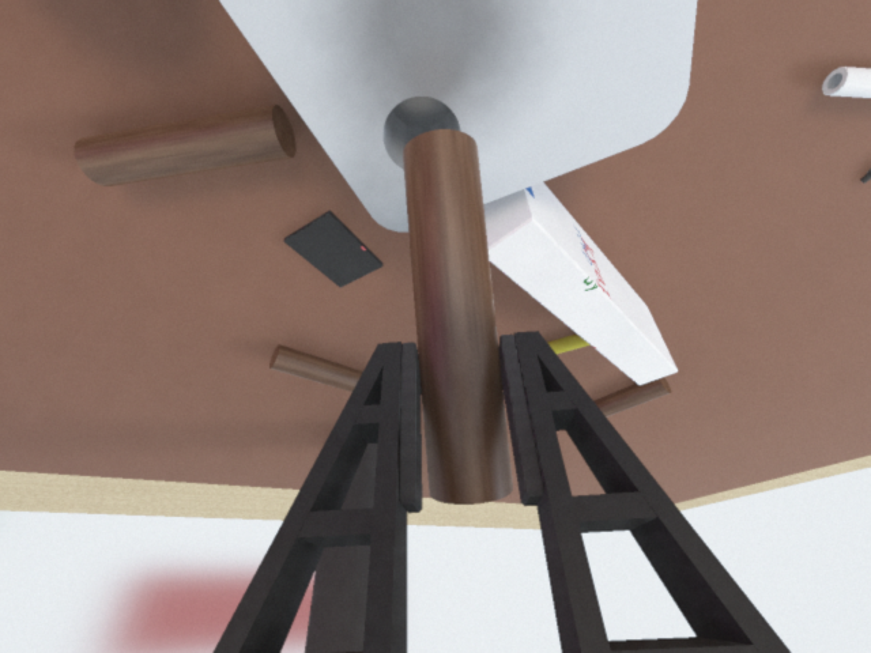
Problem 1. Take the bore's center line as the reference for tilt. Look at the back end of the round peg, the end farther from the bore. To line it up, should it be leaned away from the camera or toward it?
Toward it
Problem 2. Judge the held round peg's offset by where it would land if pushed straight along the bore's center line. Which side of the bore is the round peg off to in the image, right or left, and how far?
Right, 3.4 mm
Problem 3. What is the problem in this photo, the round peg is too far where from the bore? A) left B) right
B
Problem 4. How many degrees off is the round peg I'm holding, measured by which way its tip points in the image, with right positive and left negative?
-2°
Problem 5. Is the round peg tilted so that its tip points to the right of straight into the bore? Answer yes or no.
no
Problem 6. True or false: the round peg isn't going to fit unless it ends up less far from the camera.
False
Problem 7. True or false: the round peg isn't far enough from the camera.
True
